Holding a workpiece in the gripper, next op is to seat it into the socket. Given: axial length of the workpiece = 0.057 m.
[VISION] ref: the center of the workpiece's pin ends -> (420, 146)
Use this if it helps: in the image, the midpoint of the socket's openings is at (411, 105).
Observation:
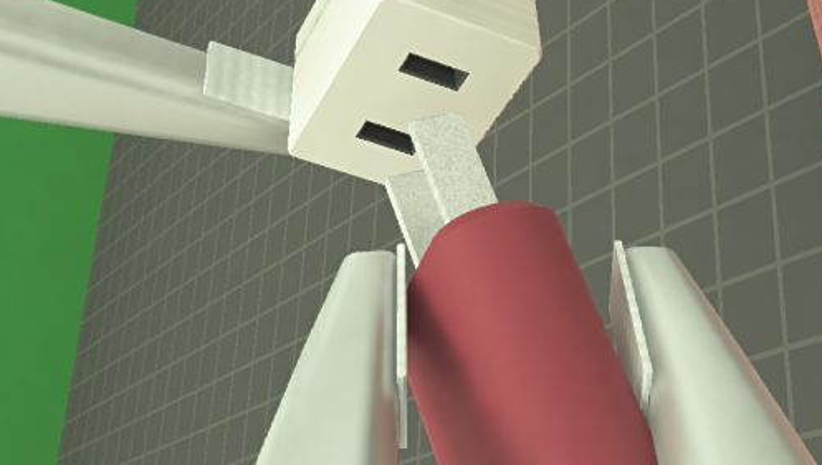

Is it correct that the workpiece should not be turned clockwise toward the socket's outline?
No

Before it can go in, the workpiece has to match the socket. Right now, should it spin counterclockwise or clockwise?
clockwise

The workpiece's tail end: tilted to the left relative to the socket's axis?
No

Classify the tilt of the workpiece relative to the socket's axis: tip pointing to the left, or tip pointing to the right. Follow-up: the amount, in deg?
18° left

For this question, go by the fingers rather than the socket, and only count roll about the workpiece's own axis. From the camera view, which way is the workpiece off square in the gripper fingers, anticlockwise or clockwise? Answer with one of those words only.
clockwise

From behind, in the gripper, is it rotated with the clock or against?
with

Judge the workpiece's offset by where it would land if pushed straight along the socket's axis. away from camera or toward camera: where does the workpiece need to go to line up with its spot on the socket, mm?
away from camera, 2.0 mm

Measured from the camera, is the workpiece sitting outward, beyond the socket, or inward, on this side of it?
Inward

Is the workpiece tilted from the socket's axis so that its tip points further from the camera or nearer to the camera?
Nearer

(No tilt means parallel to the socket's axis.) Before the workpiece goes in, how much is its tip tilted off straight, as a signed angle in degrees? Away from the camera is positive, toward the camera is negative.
-17°

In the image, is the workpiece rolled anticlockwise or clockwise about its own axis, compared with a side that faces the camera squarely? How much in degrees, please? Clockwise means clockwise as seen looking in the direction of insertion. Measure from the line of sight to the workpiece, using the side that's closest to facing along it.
24° clockwise

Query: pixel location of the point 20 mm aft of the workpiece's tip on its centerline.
(479, 296)

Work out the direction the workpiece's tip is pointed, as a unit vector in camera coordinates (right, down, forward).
[-0.33, -0.81, 0.49]

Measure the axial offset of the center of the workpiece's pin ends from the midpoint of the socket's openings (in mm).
9.0

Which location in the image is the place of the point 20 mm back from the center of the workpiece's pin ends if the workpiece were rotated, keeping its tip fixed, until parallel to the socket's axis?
(424, 279)

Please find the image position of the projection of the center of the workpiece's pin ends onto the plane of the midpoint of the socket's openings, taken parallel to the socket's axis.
(419, 94)

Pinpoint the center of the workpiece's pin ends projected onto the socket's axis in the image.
(412, 158)
